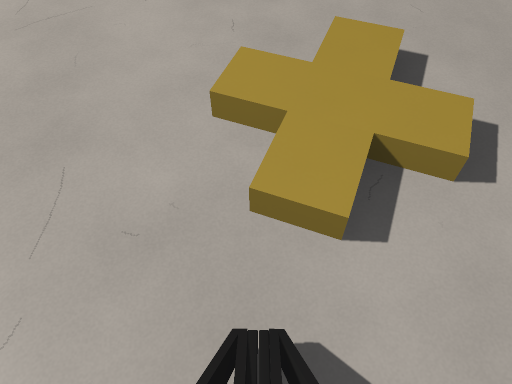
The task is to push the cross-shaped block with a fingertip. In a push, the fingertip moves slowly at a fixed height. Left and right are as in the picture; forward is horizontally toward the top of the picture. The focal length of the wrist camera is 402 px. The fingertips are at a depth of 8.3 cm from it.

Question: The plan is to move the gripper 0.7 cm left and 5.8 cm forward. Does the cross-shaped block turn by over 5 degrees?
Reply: Yes
